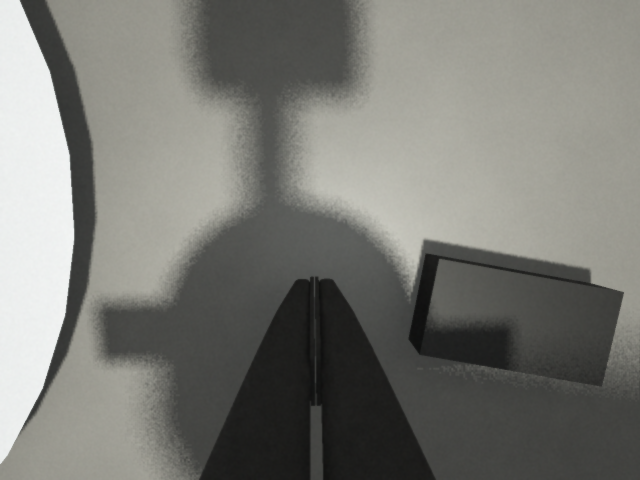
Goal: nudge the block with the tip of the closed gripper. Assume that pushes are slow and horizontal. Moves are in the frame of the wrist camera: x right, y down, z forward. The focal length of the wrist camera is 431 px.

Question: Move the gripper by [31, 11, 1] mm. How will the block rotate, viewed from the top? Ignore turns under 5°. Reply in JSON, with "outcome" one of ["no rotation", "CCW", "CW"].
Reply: {"outcome": "CCW"}

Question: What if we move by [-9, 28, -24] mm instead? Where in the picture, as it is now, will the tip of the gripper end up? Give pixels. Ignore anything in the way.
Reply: [271, 443]
